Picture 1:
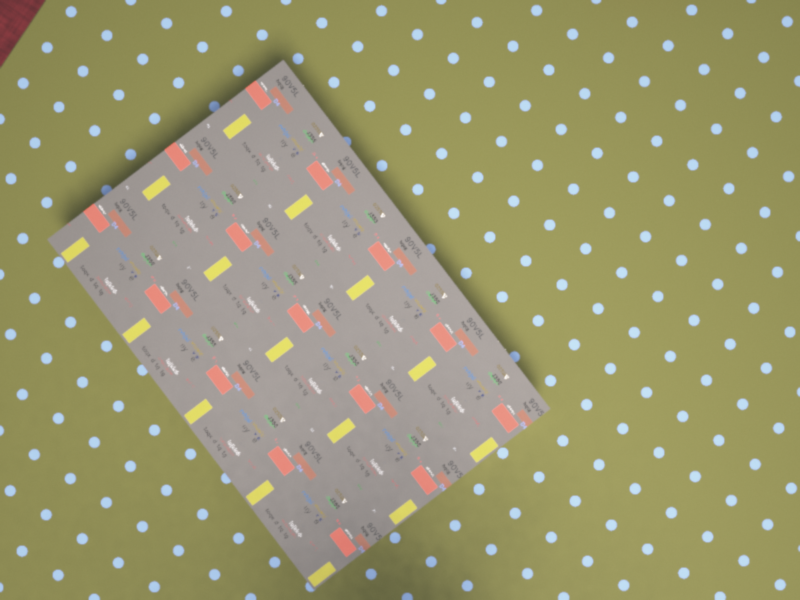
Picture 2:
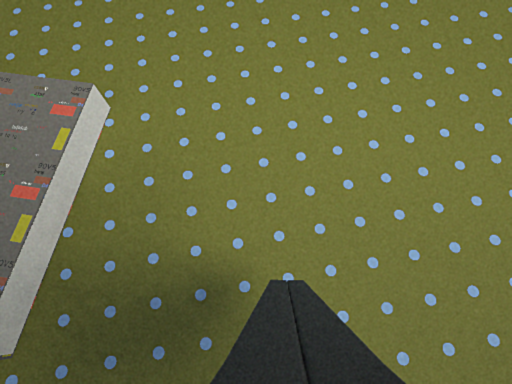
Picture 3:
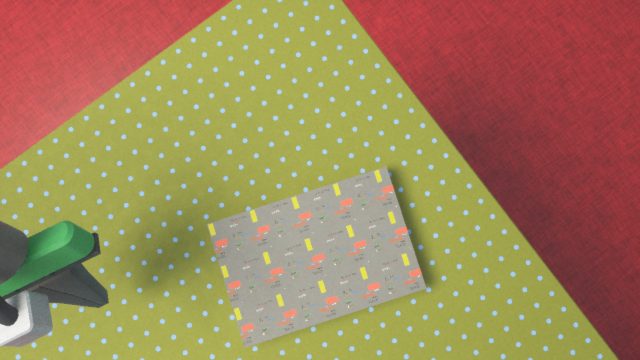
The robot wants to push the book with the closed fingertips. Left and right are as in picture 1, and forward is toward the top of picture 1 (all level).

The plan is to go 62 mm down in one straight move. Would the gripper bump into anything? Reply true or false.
true
